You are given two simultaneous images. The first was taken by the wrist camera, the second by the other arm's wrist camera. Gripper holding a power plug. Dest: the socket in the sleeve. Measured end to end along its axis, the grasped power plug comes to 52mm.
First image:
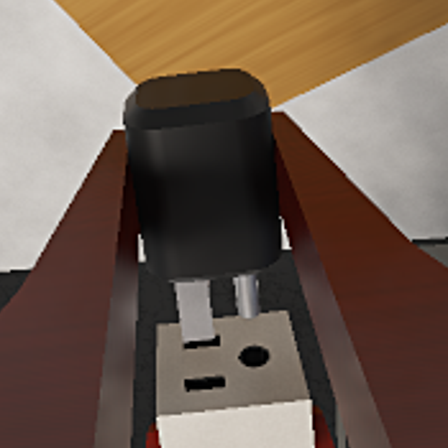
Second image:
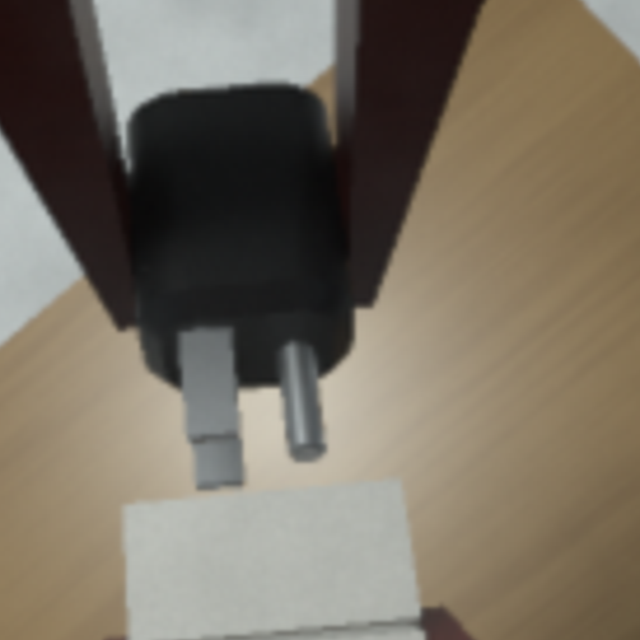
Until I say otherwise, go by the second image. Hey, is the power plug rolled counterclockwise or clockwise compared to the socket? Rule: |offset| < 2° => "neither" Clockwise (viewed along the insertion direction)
neither

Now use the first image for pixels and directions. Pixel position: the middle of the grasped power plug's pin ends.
(221, 316)

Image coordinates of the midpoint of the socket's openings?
(227, 359)

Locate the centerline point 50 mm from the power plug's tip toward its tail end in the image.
(194, 95)

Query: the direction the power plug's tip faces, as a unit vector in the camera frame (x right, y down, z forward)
[0.12, 0.95, 0.30]

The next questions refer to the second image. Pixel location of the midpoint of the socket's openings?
(267, 543)

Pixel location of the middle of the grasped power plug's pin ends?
(259, 460)

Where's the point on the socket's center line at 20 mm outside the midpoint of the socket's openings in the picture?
(253, 396)

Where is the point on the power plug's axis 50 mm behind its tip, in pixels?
(228, 139)

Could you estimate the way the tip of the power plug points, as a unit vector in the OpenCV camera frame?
[0.09, 0.89, -0.44]

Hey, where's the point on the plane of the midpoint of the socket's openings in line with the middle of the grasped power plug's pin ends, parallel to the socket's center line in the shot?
(267, 543)

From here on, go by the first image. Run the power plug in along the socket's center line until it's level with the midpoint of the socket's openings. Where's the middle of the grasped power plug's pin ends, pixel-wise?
(227, 359)

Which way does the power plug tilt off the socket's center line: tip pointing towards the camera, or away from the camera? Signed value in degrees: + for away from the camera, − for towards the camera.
0.0

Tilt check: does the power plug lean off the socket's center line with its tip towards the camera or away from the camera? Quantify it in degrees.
0.0°
